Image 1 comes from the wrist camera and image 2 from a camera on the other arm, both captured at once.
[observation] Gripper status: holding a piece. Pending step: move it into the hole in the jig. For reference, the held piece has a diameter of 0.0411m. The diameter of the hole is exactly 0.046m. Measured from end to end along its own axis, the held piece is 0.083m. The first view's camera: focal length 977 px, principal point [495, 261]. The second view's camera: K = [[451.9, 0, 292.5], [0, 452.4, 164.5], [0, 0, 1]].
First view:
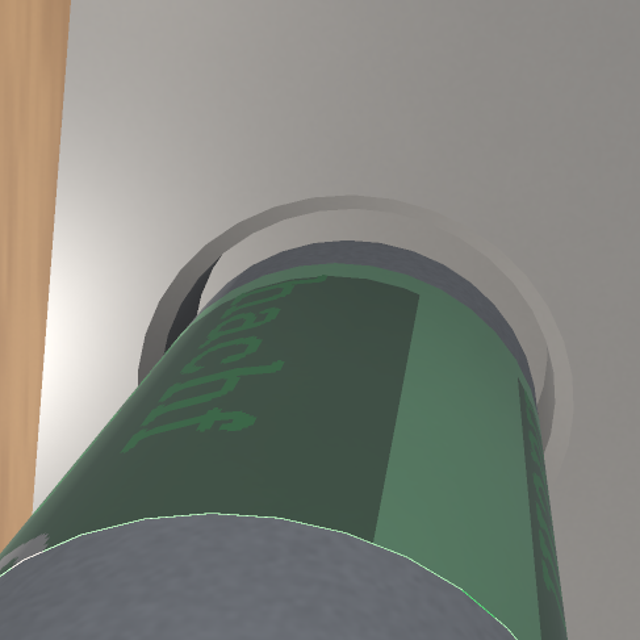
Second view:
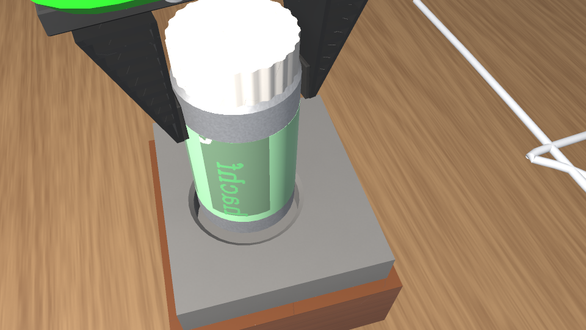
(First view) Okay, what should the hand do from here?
It's lined up and straight, so slide it straight in.
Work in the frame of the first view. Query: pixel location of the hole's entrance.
[356, 407]
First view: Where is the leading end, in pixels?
[356, 408]
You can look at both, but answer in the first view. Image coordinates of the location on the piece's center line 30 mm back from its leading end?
[314, 559]
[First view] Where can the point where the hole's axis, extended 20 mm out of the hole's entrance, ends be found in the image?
[331, 497]
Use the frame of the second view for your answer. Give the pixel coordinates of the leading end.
[246, 193]
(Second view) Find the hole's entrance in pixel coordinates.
[246, 194]
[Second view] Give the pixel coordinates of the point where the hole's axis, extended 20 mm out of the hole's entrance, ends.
[244, 165]
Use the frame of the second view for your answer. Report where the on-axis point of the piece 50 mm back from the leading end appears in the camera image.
[240, 111]
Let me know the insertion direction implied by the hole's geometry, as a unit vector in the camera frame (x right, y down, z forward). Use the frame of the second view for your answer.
[-0.03, 0.62, 0.78]
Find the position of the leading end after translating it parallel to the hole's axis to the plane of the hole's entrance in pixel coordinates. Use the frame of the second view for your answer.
[246, 194]
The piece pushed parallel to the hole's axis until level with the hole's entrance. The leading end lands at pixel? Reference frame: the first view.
[357, 407]
